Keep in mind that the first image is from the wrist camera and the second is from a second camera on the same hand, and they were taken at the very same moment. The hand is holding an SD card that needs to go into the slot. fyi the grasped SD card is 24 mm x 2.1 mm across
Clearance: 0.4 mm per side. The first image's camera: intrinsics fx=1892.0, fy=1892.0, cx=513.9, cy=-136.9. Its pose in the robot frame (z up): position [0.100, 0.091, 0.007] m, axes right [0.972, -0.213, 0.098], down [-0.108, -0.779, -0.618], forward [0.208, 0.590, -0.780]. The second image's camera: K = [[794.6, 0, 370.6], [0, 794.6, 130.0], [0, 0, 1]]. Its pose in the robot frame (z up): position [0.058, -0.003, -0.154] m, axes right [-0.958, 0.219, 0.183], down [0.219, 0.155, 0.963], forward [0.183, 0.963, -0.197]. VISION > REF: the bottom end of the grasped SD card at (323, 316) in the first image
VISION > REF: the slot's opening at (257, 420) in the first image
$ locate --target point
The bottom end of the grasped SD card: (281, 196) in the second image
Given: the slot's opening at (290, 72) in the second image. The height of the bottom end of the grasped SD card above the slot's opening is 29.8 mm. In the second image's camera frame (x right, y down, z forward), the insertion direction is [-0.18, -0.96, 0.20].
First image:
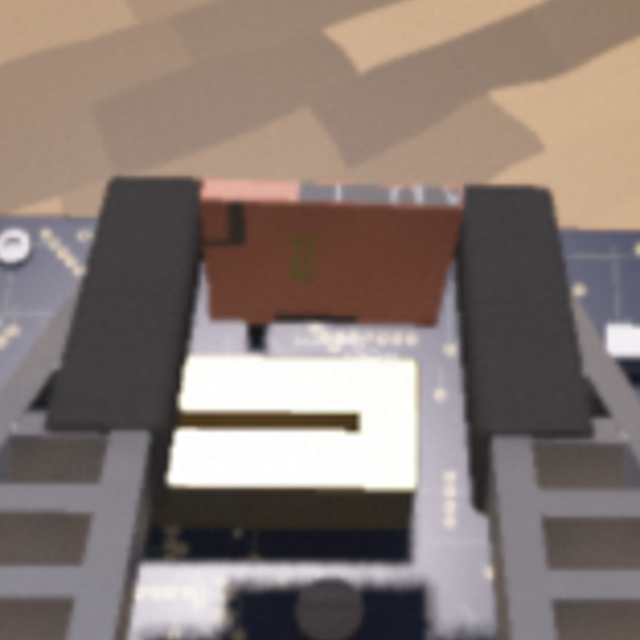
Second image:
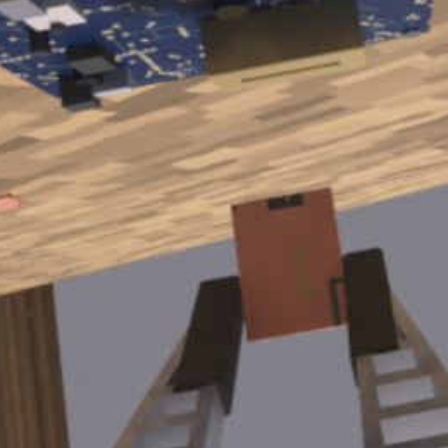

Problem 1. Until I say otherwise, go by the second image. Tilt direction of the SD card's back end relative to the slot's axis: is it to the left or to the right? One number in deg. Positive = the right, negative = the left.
-1
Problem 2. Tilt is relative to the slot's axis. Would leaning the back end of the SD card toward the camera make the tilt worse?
Yes
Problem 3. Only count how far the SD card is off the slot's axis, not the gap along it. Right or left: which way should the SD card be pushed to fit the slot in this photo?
It should be pushed to the right.
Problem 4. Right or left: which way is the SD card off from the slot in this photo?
It's off to the left.
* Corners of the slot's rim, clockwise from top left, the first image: (151, 407), (363, 410), (362, 434), (149, 431)
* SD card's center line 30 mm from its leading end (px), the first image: (333, 201)
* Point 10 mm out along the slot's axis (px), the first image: (256, 386)
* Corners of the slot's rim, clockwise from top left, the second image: (239, 79), (340, 61), (341, 64), (242, 82)
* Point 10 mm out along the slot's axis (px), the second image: (297, 111)
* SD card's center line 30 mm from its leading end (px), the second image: (299, 324)
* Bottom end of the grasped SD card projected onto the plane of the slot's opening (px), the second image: (261, 77)
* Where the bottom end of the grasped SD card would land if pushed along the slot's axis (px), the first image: (318, 424)
